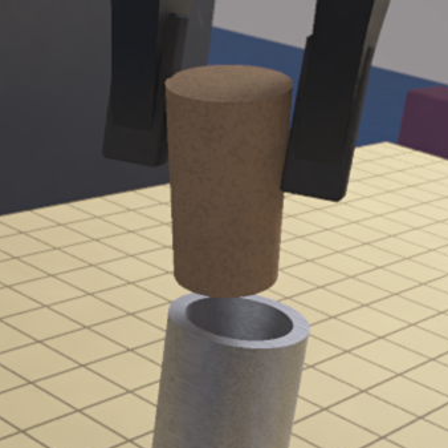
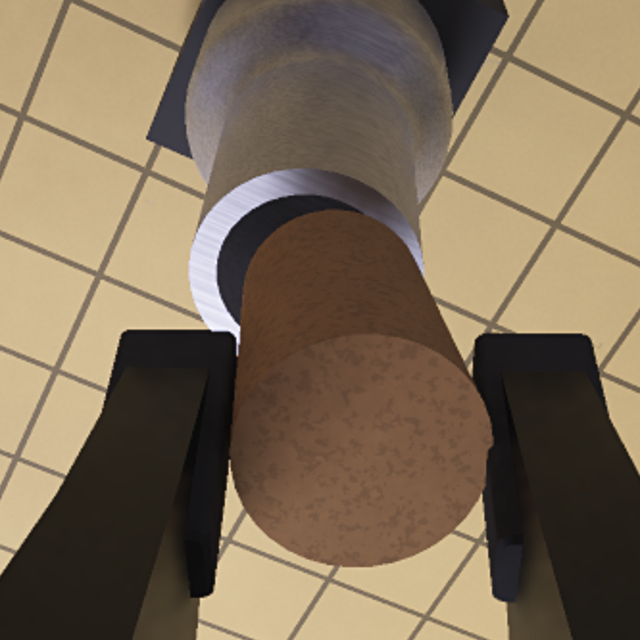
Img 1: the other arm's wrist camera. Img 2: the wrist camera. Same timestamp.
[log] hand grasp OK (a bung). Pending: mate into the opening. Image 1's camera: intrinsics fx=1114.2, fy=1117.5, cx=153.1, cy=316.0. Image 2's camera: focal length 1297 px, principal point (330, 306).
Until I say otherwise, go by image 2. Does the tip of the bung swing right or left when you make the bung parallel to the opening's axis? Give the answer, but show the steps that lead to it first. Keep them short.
Tip at (332, 295)
30 mm back along its center line: (358, 433)
If it were straight, that would be at (325, 473)
The difference has a component of 29.9 px right
At about 12.54 px/mm, that's 29.9 / 12.54 = 2.4 mm
Its back end leans asin(2.4 / 30) = 5° that way, so its tip points left
Answer: Right
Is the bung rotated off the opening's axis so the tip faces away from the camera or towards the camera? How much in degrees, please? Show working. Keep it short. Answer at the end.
If it were straight, the bung would be seen about 29° from end-on
It's seen about 22° from end-on
Its back end leans 29 - 22 = 7° towards the camera, so its tip points away from the camera
Answer: 7 degrees away
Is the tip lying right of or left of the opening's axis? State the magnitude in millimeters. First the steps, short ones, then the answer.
Tip at (332, 295), opening at (306, 276)
Gap along the axis ≈ 8.4 mm
Pushed straight in, it lands at (334, 257)
Its miss has a component of 26.7 px right
Scale that way ≈ 9.38 px/mm
Offset = 26.7 / 9.38 = 2.8 mm
Answer: 2.8 mm right
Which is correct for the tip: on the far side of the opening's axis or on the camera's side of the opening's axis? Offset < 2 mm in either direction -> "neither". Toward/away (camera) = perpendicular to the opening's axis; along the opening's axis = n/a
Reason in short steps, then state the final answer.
Image 2: tip at (332, 295), opening at (306, 276)
Image 1: tip at (225, 274), opening at (239, 317)
Let g be the gap along the axis, d the offset away from image 2's camera, and s the offset to the right in image 2
s ≈ 2.8 mm
In image 2 it looks 1.6 mm out along the axis: 0.47 g + 0.88 d - 0.02 s = 1.6
In image 1 it looks 7.1 mm out along the axis: 0.92 g + 0.37 d + 0.09 s = 7.1
Solving: g = 8.5 mm, d = -2.7 mm
Answer: Camera's side
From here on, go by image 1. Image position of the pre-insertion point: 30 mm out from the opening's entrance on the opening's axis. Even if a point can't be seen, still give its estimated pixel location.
(263, 152)
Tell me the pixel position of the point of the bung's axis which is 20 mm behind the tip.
(227, 164)
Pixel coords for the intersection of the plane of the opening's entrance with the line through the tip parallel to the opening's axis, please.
(219, 318)
